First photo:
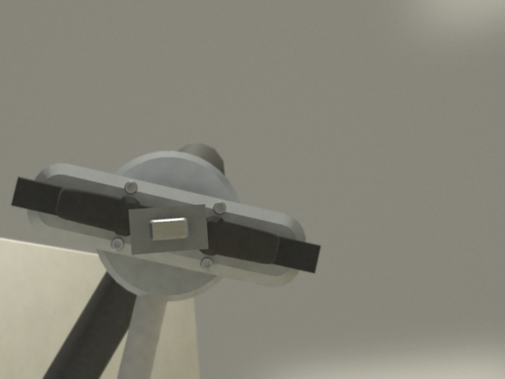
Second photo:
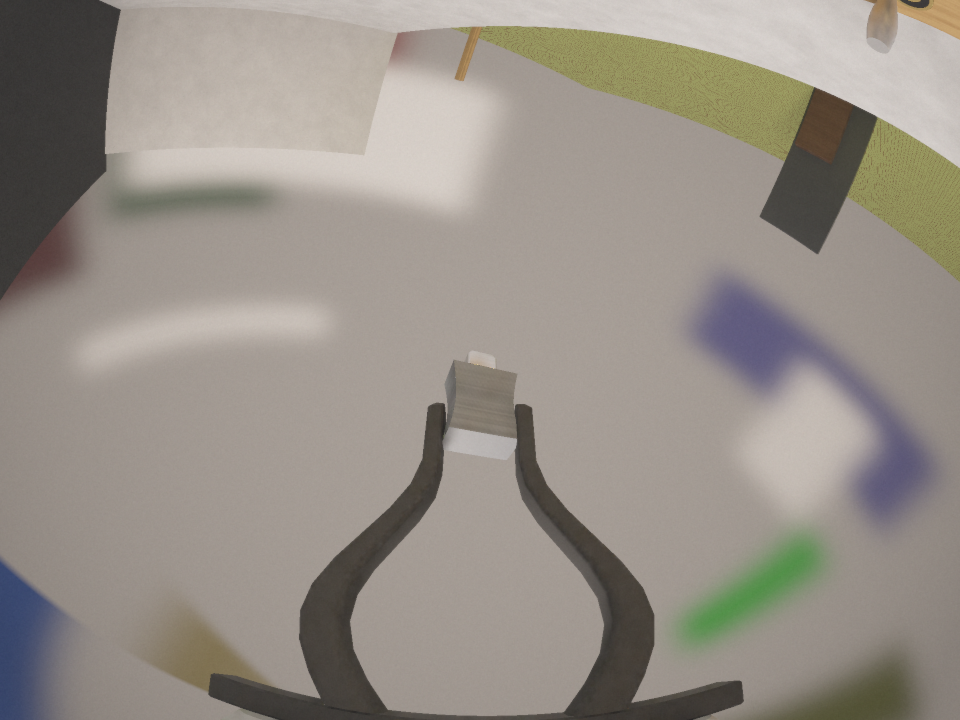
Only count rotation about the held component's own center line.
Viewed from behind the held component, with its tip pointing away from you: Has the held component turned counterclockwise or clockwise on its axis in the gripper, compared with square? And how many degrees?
Clockwise, 17.1 degrees

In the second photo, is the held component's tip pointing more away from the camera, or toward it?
Away

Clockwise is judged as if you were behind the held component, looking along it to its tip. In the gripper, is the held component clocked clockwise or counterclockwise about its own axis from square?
Clockwise

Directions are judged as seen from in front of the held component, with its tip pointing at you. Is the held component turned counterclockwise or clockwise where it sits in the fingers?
Counterclockwise

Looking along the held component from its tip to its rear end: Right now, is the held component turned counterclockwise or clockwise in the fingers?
Counterclockwise
